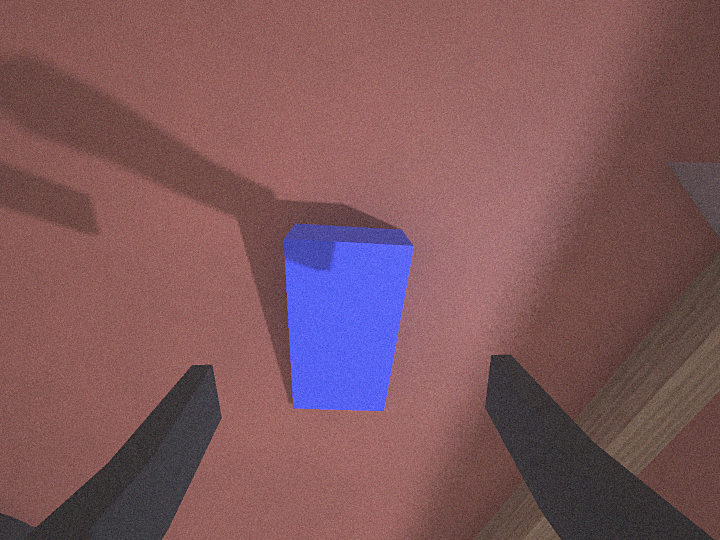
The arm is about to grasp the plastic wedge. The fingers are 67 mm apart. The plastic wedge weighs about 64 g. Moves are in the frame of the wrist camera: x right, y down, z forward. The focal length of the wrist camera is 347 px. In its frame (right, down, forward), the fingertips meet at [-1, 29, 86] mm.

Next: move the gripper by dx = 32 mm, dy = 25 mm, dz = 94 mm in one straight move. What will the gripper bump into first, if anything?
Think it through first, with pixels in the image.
Path of the gripper's tip: [353, 387] to [417, 373]
Height above the table: 77 mm to -3 mm
After 84 mm, a finger hits the plastic wedge at [340, 363].
Answer: The plastic wedge

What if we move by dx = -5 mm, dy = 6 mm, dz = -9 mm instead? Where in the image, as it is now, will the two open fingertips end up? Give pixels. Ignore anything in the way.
[177, 433] and [482, 421]

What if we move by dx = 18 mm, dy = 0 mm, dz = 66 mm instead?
[321, 338] and [473, 333]
